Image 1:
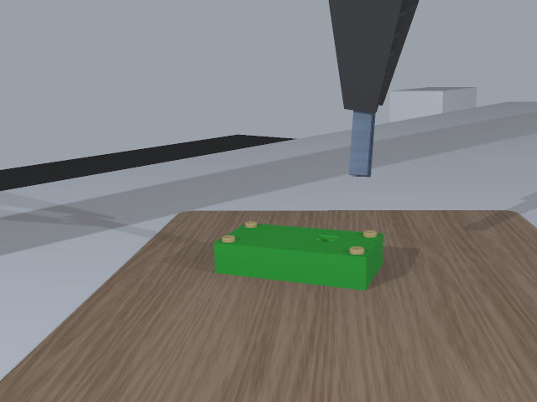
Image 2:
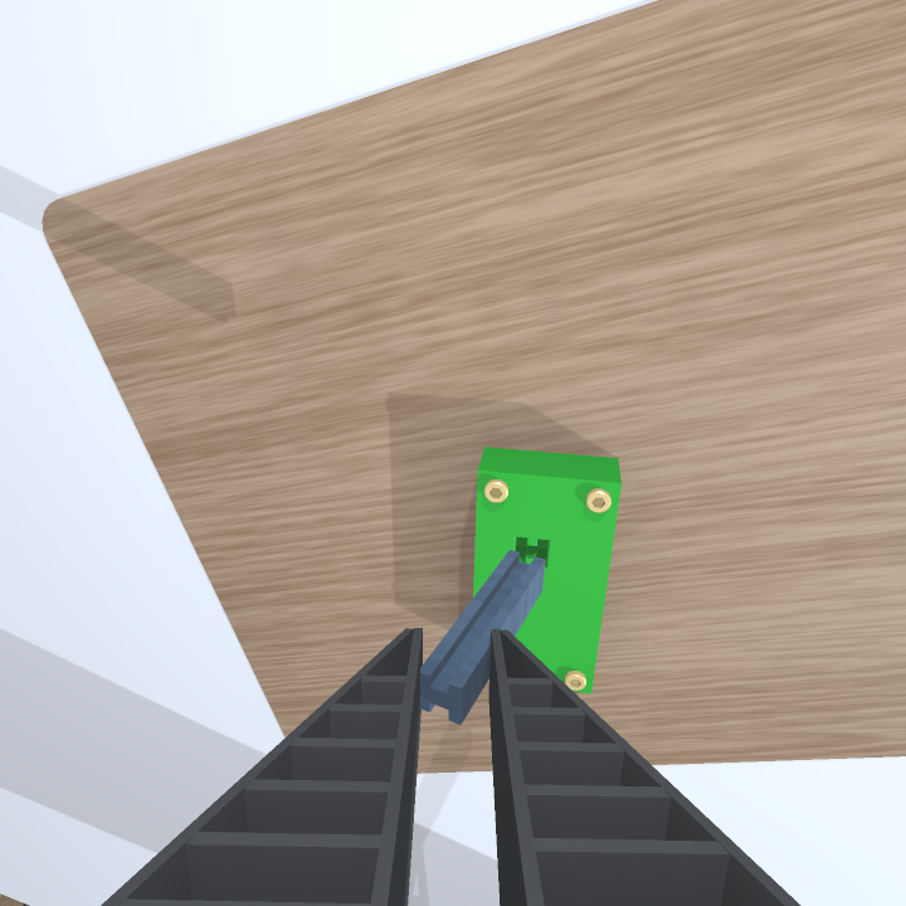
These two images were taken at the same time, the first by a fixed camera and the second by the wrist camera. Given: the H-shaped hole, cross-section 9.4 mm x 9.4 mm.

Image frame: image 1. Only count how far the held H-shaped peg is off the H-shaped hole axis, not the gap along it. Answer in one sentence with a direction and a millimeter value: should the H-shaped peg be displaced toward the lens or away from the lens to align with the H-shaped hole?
It should be displaced 4.0 mm away from the lens.
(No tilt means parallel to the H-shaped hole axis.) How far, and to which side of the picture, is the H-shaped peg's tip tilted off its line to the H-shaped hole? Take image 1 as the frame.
4° to the left
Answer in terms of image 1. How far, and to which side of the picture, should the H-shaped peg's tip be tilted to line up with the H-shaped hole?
4° to the right
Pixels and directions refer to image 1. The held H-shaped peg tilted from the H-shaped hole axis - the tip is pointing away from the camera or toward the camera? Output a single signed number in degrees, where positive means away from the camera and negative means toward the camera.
-16
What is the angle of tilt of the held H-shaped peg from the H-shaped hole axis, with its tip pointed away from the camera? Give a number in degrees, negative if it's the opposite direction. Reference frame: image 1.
-16
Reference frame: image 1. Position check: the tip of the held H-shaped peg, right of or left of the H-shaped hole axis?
Right
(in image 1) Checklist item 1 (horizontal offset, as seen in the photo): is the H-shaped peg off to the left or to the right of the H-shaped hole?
Right
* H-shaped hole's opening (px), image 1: x=325, y=238
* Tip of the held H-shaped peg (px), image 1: x=359, y=175
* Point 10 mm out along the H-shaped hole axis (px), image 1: x=325, y=219
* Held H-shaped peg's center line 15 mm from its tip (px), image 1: x=362, y=144
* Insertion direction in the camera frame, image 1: [0.03, 0.97, 0.23]
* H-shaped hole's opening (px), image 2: x=531, y=553
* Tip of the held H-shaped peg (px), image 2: x=526, y=570
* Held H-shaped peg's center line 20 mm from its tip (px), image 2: x=491, y=620
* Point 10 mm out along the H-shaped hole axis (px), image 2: x=528, y=573
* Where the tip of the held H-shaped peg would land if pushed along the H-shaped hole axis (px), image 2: x=533, y=502
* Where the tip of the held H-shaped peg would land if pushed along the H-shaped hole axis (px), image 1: x=359, y=241
